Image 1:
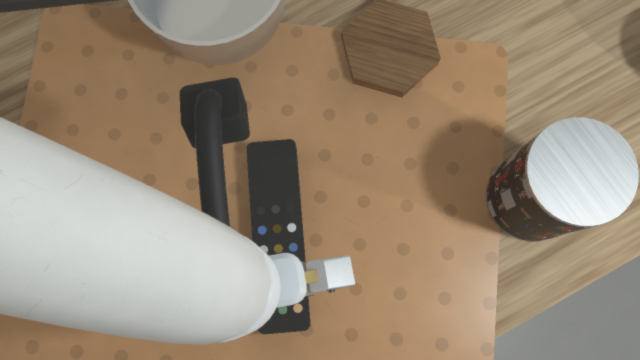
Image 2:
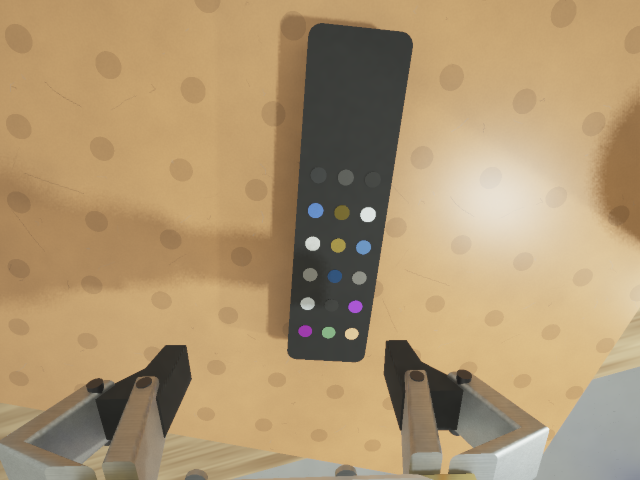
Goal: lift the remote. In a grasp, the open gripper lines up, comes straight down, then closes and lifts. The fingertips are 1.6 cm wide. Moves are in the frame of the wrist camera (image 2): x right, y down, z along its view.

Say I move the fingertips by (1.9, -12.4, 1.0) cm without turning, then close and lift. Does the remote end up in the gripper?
Yes

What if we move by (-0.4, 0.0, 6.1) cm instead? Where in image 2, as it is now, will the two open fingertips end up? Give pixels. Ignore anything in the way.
(222, 324) and (357, 321)

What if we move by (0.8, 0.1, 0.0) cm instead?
(210, 364) and (405, 359)

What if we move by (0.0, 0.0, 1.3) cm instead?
(200, 352) and (379, 348)

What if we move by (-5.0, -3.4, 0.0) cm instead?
(59, 274) and (256, 271)
